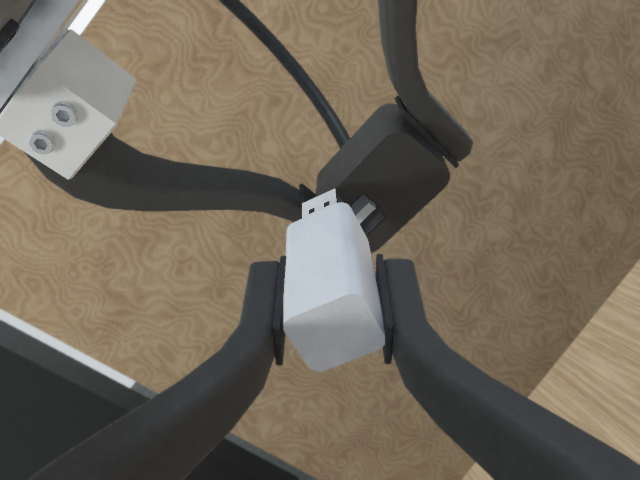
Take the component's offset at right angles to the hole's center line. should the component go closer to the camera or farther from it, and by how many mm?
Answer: farther from the camera, 4.3 mm
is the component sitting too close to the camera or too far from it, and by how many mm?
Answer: too close to the camera, 4.3 mm
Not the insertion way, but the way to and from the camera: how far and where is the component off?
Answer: 4.3 mm too close to the camera
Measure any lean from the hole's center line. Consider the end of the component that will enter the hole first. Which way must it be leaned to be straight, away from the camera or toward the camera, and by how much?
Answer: Toward the camera, 2°
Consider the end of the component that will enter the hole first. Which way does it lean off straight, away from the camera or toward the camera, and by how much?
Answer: Away from the camera, 2°
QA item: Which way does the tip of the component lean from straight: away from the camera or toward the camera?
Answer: The tip leans 2° away from the camera.
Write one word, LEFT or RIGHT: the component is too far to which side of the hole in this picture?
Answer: LEFT
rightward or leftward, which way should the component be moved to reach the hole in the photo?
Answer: rightward
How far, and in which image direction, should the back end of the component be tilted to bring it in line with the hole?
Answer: 2° to the left
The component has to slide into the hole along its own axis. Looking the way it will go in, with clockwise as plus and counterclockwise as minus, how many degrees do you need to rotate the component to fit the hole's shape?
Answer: -24°
